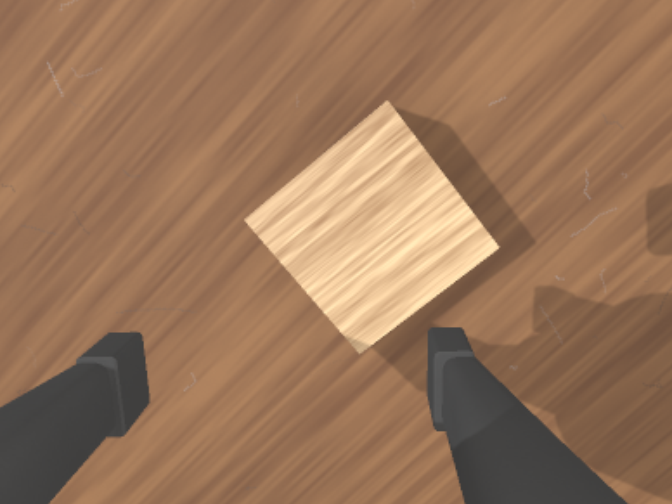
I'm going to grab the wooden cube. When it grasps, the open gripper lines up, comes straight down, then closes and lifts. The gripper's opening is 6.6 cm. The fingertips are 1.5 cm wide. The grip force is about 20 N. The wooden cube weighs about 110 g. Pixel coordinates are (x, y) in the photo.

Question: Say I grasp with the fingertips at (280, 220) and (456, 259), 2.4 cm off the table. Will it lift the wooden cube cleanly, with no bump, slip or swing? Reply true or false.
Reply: false
